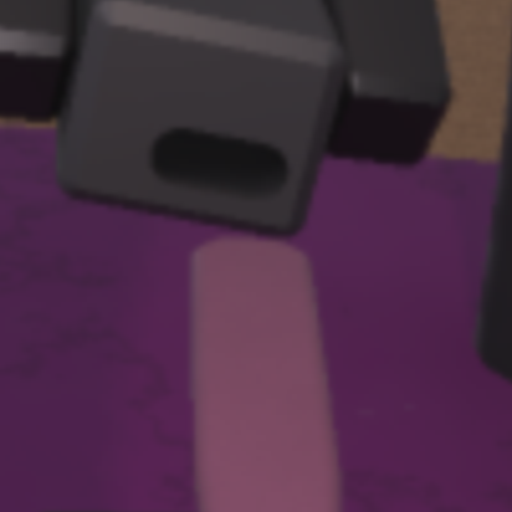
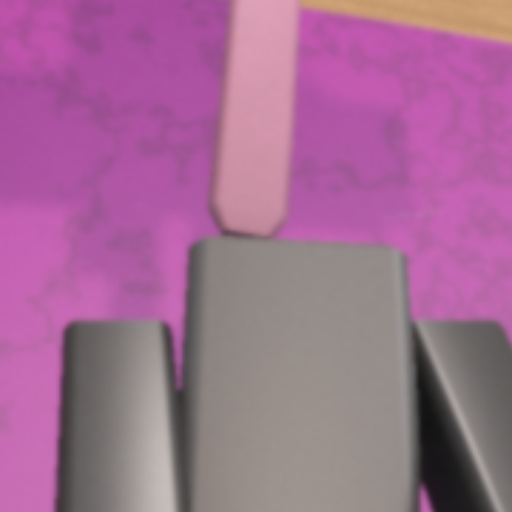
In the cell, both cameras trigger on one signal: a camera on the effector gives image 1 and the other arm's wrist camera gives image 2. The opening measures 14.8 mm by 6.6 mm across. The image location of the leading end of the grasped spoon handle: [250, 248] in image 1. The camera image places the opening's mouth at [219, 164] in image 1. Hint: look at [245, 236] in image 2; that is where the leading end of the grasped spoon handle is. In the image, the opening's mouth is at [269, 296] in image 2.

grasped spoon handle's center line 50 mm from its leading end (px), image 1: [267, 479]
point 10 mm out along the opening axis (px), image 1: [226, 200]
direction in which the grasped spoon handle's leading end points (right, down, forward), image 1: [0.13, -0.46, 0.88]
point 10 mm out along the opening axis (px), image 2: [269, 236]
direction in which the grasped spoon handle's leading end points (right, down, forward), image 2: [-0.14, 0.85, -0.51]
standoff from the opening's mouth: 12.4 mm
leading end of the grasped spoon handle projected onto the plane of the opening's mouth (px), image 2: [243, 310]
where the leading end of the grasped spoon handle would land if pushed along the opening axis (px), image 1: [240, 202]
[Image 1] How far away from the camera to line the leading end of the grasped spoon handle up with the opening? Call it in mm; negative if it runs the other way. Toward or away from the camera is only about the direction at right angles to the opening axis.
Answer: -4.7
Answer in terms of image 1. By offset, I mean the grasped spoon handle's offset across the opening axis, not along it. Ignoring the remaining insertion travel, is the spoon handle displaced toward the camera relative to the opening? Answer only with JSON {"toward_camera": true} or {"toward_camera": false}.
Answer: {"toward_camera": false}
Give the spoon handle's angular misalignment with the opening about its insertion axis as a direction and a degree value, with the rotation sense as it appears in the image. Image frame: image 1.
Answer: anticlockwise 8.7 deg
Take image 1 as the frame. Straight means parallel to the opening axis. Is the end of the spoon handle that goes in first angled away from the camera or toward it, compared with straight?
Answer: away
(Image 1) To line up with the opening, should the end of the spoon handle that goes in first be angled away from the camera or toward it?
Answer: toward
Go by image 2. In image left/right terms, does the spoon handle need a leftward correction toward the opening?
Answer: No
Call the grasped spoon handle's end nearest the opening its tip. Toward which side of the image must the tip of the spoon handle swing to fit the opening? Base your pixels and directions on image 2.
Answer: Right
